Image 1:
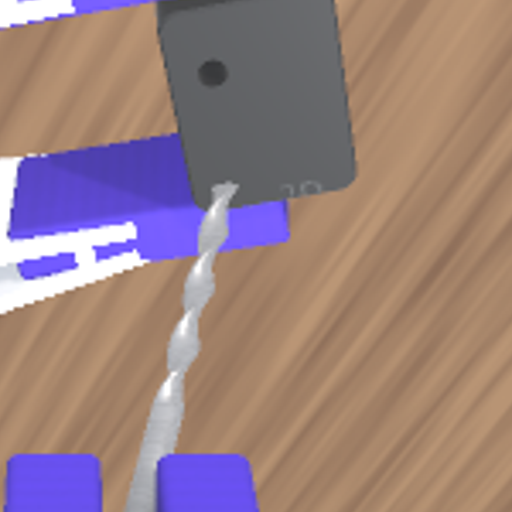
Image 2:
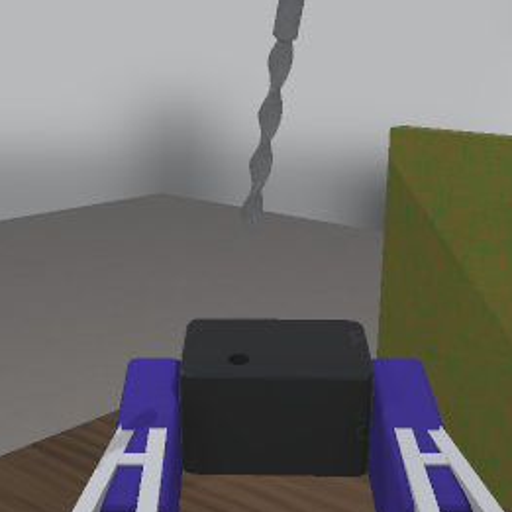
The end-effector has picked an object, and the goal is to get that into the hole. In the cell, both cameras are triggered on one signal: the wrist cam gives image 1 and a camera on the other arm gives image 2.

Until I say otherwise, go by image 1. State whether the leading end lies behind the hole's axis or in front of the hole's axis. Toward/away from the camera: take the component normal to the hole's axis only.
Behind

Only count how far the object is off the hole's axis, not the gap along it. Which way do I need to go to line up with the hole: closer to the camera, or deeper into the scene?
Closer to the camera.

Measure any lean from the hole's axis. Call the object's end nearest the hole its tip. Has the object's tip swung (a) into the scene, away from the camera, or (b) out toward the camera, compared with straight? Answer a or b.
b

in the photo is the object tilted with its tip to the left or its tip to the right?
right
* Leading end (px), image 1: (225, 188)
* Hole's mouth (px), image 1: (212, 73)
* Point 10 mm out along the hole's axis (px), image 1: (218, 117)
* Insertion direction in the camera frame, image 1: [-0.02, -0.64, 0.77]
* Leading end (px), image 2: (248, 229)
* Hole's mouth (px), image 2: (238, 359)
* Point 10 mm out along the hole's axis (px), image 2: (238, 303)
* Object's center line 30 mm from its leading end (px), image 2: (282, 49)
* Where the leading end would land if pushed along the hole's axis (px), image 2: (247, 360)
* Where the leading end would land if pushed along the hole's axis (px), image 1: (212, 83)
